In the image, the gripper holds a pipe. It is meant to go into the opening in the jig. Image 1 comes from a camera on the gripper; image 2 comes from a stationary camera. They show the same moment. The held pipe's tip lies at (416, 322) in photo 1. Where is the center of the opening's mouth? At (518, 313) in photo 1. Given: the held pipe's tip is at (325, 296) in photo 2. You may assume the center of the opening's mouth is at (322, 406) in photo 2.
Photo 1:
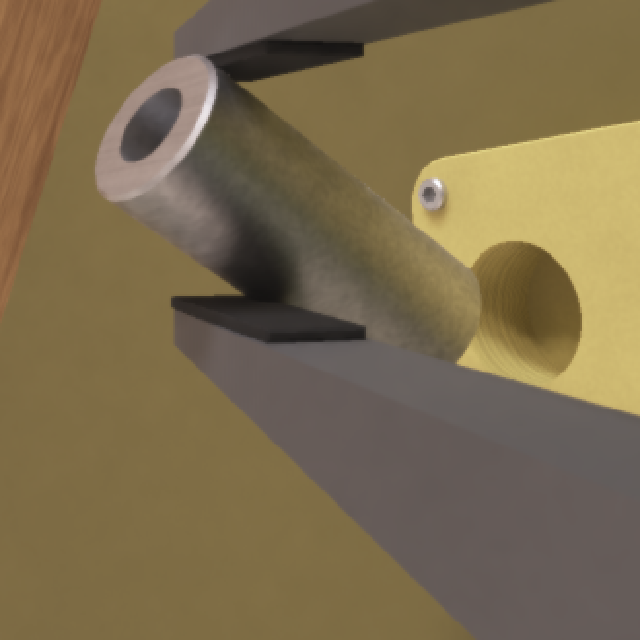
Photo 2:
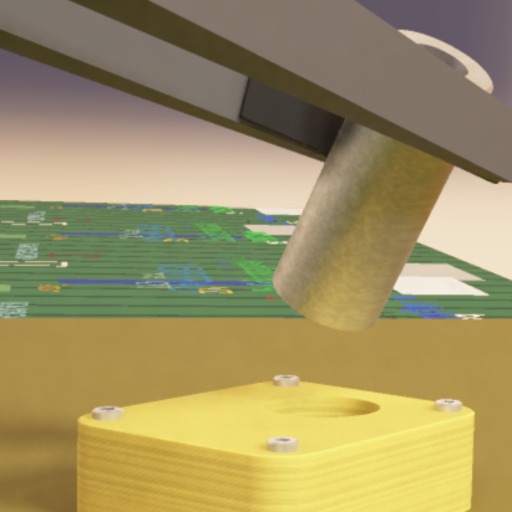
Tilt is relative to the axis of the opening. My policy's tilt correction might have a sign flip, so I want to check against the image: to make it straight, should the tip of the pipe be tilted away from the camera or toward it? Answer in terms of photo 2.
The tip should be tilted toward the camera.
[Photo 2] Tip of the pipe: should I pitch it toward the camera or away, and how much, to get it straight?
Toward, 23.4°
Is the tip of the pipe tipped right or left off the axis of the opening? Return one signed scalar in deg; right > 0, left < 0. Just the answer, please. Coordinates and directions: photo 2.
-20.9
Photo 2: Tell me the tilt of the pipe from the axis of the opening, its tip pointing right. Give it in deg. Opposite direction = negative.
-20.9
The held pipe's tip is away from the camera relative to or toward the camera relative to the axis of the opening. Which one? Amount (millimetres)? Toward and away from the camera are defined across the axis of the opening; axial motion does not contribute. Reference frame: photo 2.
0 mm
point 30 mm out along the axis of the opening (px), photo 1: (359, 327)
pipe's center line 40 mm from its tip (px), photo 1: (205, 165)
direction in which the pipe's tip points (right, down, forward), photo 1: [0.74, 0.53, 0.41]
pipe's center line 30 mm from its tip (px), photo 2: (393, 156)
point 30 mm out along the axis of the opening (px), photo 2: (327, 239)
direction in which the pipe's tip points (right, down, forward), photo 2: [-0.46, 0.79, 0.40]
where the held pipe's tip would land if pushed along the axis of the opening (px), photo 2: (323, 406)
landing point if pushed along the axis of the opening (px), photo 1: (517, 313)
